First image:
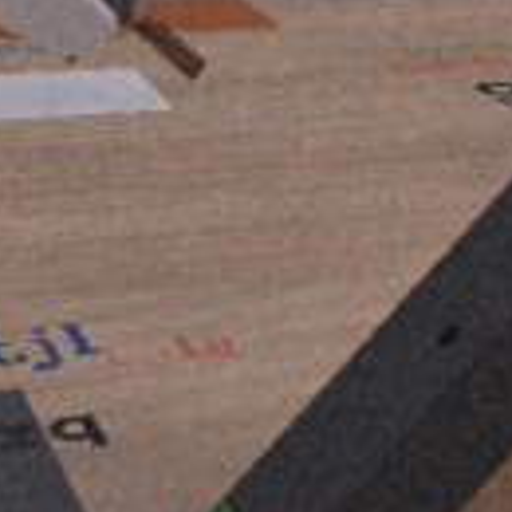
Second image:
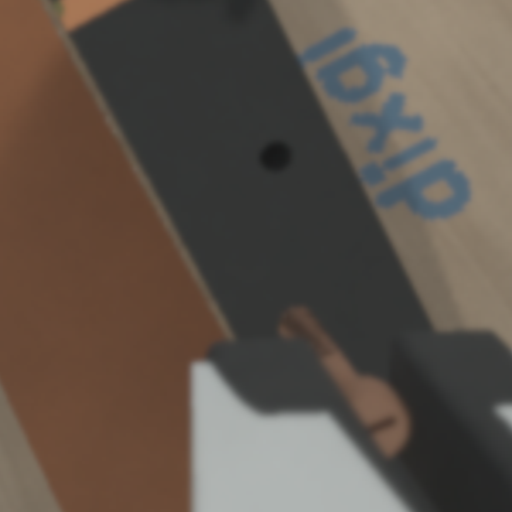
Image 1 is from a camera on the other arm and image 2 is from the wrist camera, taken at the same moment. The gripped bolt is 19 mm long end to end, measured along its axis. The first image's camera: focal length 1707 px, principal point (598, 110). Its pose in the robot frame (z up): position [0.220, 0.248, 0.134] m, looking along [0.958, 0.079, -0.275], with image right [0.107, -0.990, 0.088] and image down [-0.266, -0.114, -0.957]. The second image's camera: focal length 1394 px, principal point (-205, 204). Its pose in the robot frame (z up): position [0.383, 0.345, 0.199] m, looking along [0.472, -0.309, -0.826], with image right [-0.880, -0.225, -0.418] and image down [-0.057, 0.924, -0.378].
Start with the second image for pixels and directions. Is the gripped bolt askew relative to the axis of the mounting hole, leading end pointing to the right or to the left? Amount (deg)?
0°

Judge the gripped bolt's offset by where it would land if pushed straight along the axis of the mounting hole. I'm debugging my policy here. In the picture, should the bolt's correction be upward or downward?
Upward

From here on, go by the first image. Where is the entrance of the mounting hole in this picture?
(449, 334)

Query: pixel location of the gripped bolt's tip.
(197, 70)

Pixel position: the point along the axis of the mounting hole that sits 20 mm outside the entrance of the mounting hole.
(340, 239)

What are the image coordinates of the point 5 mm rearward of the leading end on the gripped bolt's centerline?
(165, 42)

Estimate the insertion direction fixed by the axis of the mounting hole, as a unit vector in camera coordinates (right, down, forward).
[0.58, 0.62, 0.53]

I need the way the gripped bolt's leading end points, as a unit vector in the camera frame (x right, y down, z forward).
[0.59, 0.61, 0.53]

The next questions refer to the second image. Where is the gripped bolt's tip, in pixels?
(296, 322)

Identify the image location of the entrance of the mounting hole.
(276, 156)

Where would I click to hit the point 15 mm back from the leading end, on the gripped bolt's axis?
(353, 405)

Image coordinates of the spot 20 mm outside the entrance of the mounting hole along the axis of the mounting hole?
(329, 215)

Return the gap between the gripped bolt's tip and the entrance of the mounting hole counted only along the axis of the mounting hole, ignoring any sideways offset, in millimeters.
43.3 mm

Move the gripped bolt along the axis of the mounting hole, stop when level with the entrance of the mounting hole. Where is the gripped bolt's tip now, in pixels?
(190, 169)

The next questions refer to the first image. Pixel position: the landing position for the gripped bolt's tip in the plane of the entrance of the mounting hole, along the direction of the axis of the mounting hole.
(440, 286)
